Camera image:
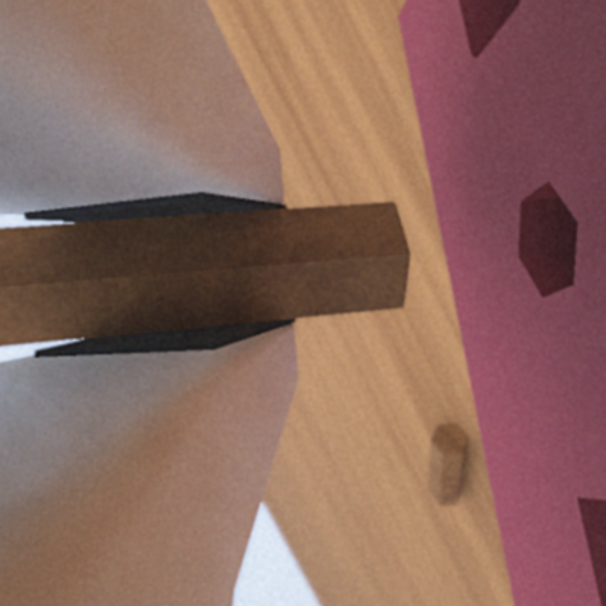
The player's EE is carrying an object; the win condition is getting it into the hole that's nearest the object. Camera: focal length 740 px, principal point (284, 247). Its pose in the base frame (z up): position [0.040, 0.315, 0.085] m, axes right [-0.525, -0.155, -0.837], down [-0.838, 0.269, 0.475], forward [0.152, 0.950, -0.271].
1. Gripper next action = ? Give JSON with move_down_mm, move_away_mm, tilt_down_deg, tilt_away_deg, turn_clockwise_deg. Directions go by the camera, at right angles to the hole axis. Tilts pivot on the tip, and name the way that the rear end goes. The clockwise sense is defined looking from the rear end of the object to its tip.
{"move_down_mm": 0.1, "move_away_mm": 0.2, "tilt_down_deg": 1, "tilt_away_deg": 1, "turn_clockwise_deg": -14}
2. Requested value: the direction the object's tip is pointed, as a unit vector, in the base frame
[-0.42, 0.01, -0.91]
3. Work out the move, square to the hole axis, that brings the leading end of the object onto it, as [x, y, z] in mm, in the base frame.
[0.0, 0.2, 0.0]
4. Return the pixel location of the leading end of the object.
(390, 255)
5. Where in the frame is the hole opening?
(545, 240)
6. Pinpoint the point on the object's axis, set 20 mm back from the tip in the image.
(194, 271)
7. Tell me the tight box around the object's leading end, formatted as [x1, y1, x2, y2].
[372, 202, 411, 307]
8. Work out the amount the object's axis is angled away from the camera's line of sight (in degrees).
71
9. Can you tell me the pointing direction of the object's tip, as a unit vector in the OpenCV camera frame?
[0.98, -0.07, 0.20]
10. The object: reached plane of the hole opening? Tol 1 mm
no
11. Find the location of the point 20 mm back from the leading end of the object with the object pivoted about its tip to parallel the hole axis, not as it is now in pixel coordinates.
(194, 274)
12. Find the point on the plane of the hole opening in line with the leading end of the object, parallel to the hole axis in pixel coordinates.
(546, 240)
